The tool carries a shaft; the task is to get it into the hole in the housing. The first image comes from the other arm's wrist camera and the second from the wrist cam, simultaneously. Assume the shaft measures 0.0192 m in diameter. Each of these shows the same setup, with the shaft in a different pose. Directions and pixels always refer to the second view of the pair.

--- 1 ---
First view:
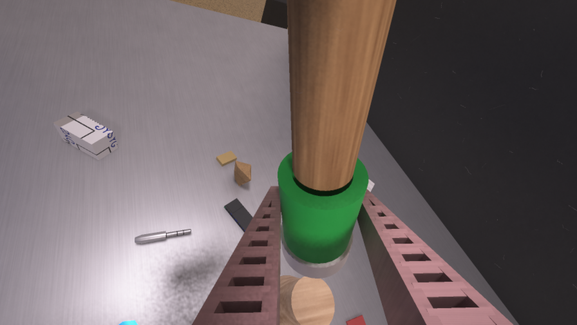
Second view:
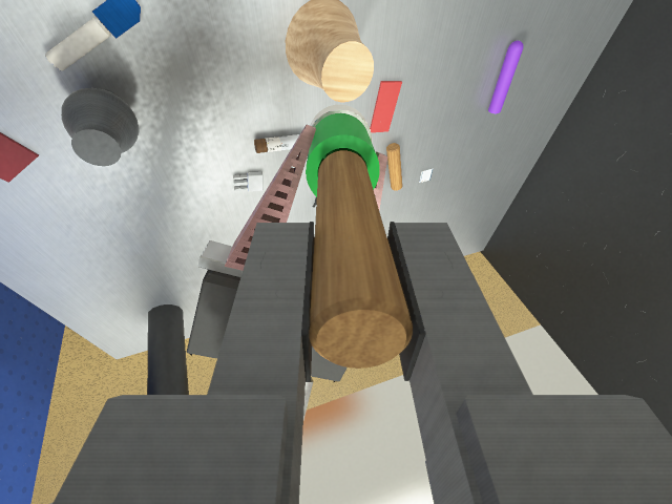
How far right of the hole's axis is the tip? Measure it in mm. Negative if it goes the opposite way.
0.0
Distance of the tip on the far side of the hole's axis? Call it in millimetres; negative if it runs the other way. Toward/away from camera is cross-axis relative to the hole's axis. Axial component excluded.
0.0
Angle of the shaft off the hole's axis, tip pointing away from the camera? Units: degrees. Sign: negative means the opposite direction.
0
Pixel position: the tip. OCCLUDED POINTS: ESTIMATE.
(342, 174)
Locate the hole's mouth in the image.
(342, 173)

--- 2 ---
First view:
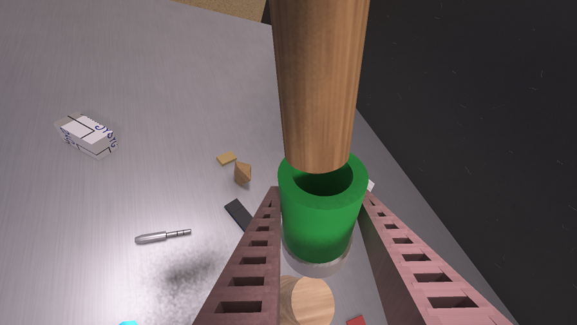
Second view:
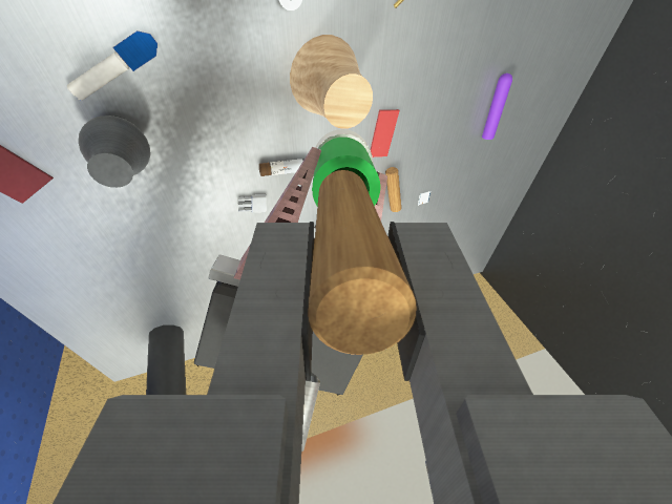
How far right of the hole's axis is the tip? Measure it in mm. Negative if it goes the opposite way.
-1.7
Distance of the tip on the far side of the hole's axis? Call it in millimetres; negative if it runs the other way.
-1.4
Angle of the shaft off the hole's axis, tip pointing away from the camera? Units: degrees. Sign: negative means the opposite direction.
5
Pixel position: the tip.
(342, 193)
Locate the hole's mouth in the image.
(346, 190)

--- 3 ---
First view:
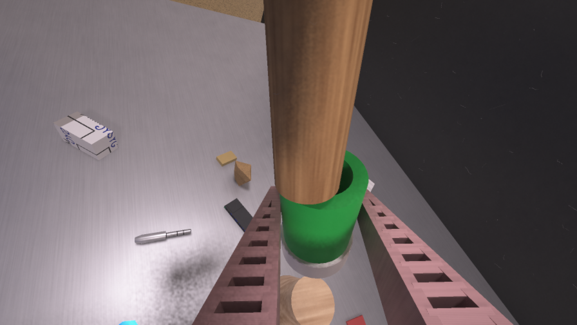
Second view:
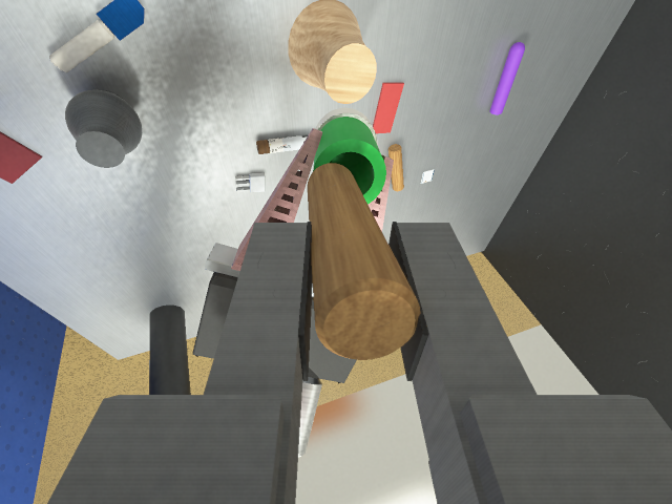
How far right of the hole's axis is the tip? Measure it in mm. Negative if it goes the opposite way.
-7.6
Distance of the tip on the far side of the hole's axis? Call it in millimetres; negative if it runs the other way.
2.7
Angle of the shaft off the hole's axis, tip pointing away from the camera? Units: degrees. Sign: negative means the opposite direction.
5
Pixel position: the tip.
(331, 186)
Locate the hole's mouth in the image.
(349, 176)
